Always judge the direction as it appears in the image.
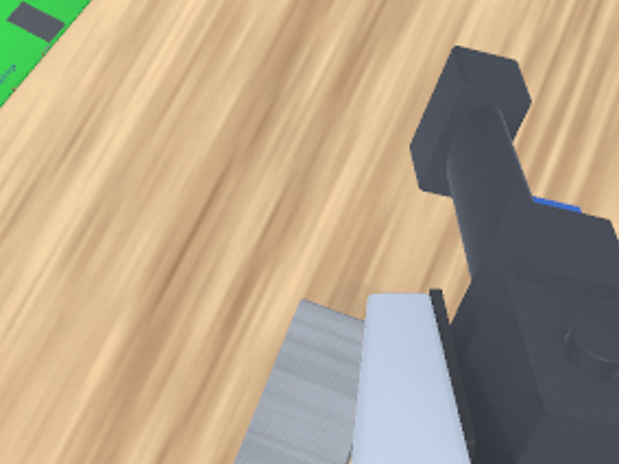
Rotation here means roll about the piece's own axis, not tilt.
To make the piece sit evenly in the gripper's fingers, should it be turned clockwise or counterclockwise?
counterclockwise
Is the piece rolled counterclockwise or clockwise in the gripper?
clockwise
